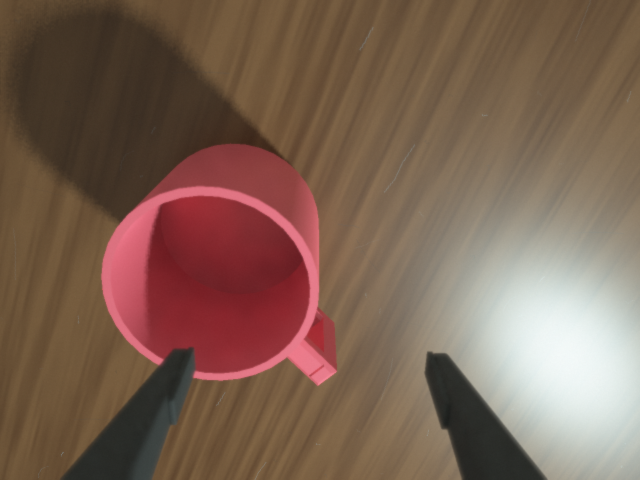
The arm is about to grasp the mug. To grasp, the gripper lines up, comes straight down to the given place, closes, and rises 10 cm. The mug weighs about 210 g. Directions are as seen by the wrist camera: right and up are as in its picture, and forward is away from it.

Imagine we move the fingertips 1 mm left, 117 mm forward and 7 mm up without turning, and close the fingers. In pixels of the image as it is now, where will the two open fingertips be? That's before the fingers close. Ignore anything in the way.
(250, 288) and (374, 290)

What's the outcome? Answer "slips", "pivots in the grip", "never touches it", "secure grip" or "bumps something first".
secure grip
